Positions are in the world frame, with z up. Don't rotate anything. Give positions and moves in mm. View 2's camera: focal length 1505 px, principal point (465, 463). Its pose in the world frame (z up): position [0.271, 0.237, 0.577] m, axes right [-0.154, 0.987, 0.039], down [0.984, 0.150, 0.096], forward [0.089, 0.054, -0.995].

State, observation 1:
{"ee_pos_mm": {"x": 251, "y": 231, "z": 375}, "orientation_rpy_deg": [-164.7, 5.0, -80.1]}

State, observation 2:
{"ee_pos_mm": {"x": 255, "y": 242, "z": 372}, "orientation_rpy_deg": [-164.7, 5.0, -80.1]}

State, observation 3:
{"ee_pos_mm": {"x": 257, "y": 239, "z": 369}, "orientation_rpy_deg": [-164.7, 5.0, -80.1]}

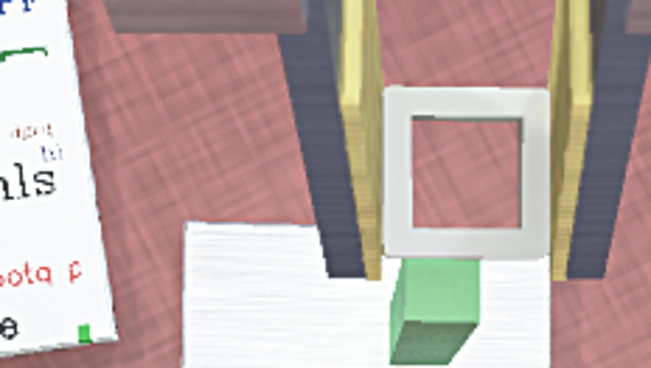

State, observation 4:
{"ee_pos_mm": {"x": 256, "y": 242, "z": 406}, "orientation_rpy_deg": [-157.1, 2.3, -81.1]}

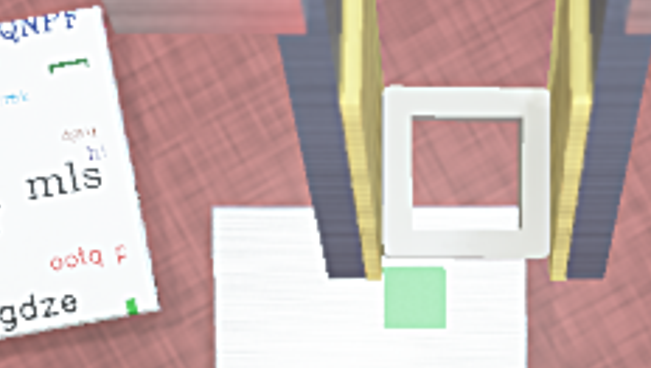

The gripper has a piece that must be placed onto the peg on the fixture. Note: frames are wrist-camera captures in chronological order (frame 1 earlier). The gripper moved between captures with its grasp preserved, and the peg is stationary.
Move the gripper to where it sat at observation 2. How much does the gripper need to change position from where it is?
{"x": -1, "y": 0, "z": -34}

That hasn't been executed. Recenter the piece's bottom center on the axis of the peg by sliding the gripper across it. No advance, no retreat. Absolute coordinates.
{"x": 269, "y": 239, "z": 406}

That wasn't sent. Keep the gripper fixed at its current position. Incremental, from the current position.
{"x": 0, "y": 0, "z": 0}
